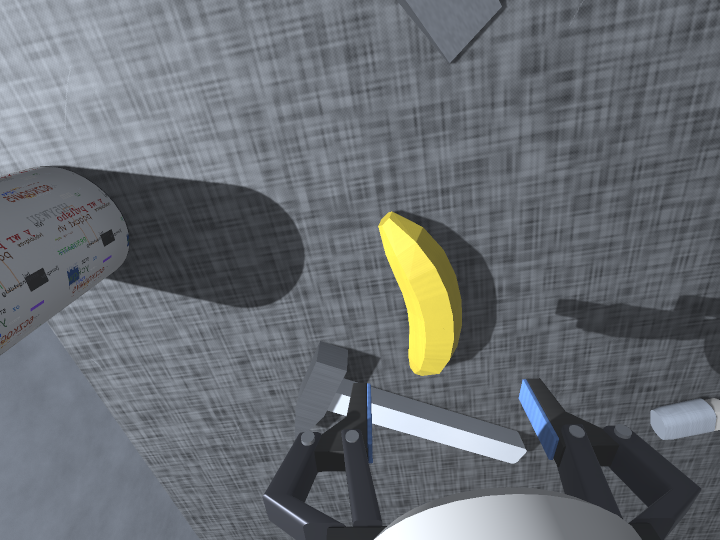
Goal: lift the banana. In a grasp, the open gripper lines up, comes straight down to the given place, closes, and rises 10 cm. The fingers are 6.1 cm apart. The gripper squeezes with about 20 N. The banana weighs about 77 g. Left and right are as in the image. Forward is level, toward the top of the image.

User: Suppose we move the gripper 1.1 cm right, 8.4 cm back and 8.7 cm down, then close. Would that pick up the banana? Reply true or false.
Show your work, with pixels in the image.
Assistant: Open fingertips: (381, 386) and (465, 383)
Their height above the table: 2.0 cm
Way in: clear.
Between the pads: nothing. They close 0.4 cm short of it.
Answer: false

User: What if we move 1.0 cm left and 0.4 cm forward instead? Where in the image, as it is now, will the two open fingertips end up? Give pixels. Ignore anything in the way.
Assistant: (345, 384) and (496, 380)

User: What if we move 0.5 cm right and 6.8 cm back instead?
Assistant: (378, 491) and (501, 489)

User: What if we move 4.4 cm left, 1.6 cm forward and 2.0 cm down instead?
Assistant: (272, 331) and (410, 326)

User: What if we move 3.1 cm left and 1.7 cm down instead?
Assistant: (301, 363) and (435, 359)

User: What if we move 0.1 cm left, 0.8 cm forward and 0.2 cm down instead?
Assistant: (370, 373) and (521, 369)

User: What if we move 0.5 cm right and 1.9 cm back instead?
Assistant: (380, 424) and (521, 421)

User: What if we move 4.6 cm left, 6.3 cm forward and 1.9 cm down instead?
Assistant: (250, 233) and (411, 227)

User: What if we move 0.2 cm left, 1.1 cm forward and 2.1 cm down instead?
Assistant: (365, 339) and (502, 335)
